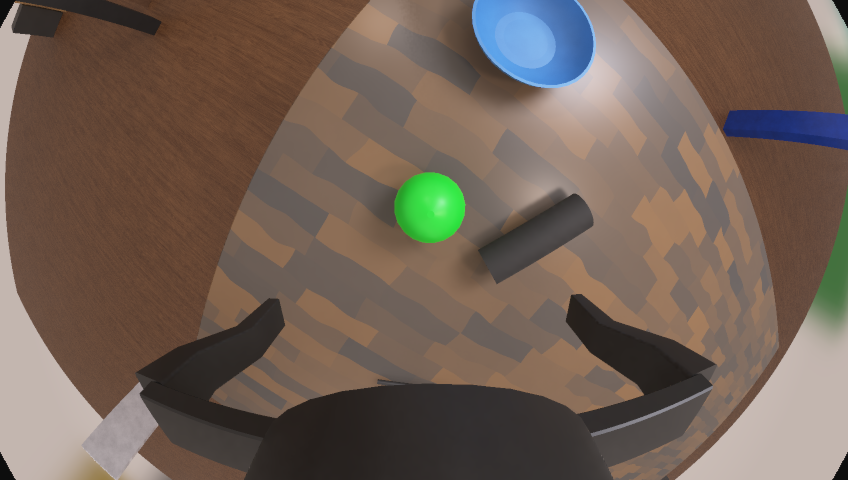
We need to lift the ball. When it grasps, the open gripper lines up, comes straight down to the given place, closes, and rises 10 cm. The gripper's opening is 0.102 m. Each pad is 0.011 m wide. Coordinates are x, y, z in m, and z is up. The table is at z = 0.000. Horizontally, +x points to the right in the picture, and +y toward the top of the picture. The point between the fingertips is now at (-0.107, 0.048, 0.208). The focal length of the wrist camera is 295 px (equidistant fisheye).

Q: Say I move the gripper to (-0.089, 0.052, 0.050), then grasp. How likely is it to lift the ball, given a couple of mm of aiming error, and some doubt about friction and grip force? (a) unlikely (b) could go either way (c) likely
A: b
